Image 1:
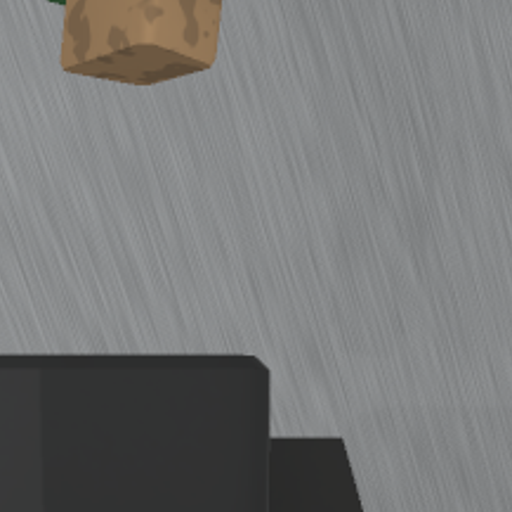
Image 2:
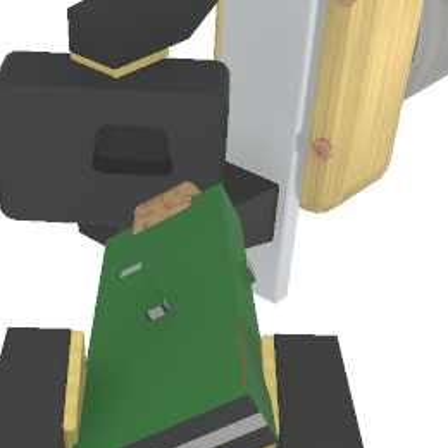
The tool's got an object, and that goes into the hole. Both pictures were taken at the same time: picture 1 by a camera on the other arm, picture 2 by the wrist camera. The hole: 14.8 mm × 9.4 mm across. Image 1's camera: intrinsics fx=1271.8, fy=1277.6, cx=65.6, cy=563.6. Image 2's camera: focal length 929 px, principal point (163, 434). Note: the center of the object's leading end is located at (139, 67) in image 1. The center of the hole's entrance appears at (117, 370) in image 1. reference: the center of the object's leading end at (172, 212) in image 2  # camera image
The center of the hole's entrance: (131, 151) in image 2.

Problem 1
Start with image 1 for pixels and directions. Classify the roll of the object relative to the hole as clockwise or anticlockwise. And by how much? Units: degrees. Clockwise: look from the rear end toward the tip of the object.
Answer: 30° anticlockwise
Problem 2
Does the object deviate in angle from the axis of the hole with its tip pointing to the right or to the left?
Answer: Left
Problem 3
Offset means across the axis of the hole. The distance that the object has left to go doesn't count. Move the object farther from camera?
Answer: Yes
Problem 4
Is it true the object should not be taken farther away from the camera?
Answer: No
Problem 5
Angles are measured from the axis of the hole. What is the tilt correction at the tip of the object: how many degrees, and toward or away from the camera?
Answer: 3° toward the camera
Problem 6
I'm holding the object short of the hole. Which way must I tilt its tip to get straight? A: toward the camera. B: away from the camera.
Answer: A
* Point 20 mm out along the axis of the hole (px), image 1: (118, 129)
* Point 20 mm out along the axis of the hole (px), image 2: (120, 209)
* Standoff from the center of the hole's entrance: 22 mm
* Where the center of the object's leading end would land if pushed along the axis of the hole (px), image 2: (180, 147)
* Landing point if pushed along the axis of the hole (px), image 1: (138, 362)
